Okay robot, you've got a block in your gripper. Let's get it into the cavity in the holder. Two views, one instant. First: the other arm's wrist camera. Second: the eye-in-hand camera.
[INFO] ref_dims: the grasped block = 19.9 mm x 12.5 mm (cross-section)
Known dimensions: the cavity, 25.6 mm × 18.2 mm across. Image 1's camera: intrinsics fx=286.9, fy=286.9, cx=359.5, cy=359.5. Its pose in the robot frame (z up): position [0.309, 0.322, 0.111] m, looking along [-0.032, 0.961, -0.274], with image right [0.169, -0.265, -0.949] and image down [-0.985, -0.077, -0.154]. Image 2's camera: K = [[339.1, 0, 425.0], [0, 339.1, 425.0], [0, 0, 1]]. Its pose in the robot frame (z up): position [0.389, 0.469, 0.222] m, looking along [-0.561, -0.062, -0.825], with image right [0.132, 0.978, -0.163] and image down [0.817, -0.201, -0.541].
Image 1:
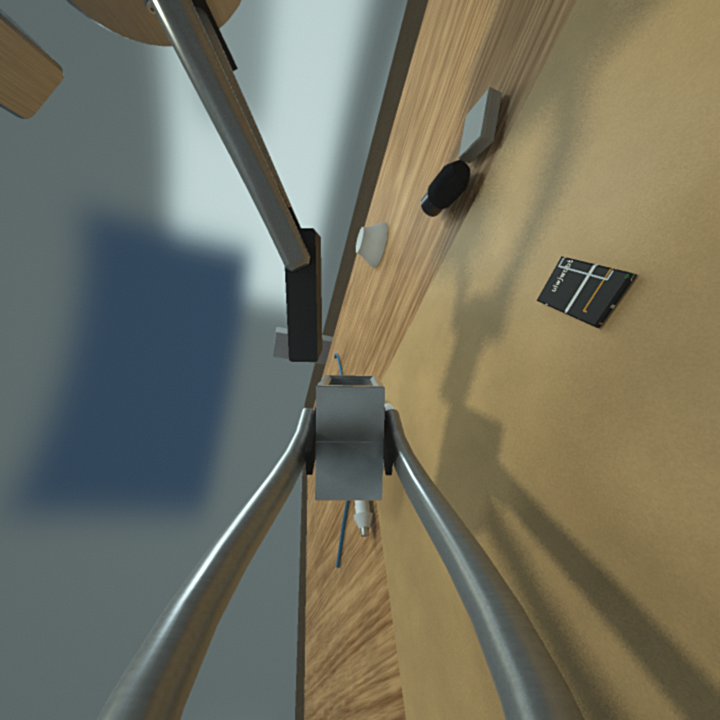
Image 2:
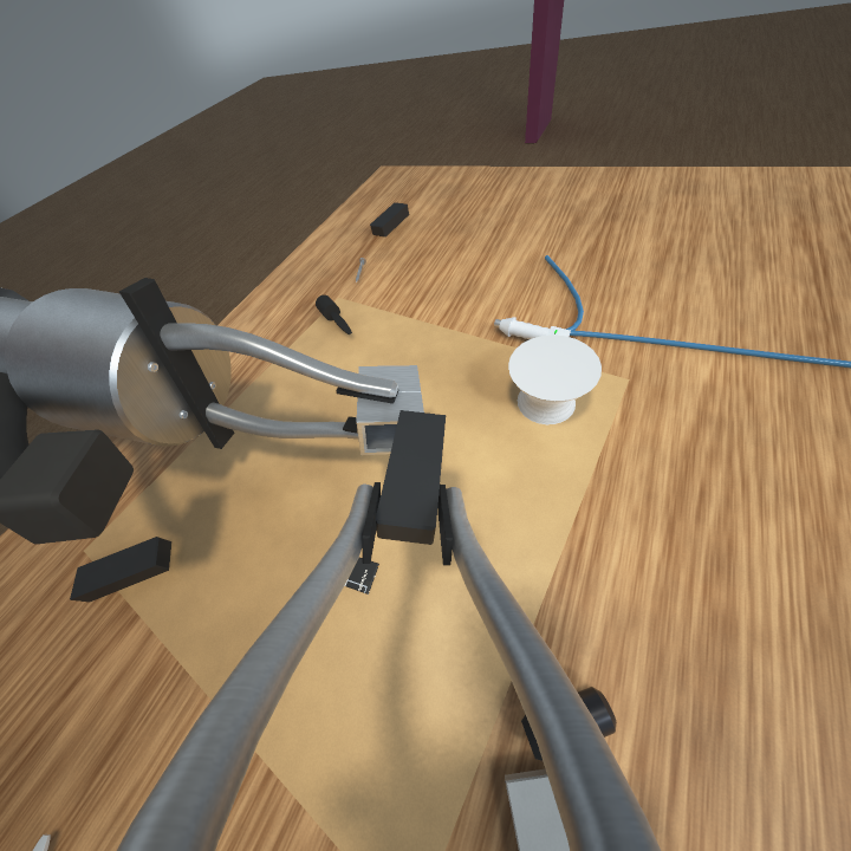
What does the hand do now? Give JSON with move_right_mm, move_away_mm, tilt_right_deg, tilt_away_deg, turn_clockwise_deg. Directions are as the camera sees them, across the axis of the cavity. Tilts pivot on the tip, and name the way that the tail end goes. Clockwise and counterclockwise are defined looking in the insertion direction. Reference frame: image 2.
{"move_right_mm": -15.4, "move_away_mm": 19.8, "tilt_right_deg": 12, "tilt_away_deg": 1, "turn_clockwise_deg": 0}

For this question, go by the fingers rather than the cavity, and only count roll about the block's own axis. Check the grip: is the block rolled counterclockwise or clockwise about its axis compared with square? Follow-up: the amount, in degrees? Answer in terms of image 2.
0.0°
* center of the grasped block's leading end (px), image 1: [306, 356]
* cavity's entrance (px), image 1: [350, 379]
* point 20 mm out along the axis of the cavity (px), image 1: [351, 332]
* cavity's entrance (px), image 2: [391, 438]
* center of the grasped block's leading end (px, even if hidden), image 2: [422, 421]
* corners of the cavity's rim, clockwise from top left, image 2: [364, 427], [417, 425], [416, 448], [367, 451]
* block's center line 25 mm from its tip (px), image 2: [415, 465]
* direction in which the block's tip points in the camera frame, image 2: [0.10, -0.71, 0.69]
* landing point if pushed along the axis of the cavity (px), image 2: [420, 407]
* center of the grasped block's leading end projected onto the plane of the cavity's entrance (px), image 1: [306, 375]

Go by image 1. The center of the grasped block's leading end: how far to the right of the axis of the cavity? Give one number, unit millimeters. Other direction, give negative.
-19.7

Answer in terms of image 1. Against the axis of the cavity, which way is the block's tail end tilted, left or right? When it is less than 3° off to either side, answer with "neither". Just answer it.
neither

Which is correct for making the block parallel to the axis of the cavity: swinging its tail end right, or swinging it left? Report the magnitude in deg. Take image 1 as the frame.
right, 1.1°
